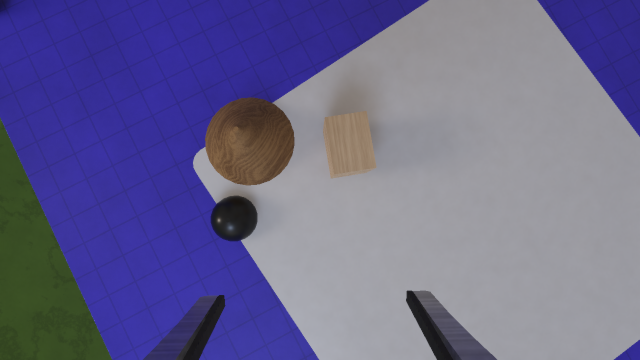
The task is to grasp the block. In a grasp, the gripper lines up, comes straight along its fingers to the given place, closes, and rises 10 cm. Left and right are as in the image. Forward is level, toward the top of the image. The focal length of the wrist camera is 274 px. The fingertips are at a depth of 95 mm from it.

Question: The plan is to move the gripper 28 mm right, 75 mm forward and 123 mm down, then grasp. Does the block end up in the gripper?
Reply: Yes.

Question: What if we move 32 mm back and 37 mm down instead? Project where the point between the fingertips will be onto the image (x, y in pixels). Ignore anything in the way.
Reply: (315, 338)

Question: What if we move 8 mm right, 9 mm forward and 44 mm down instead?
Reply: (330, 249)

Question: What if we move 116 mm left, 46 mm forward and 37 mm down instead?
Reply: (77, 175)
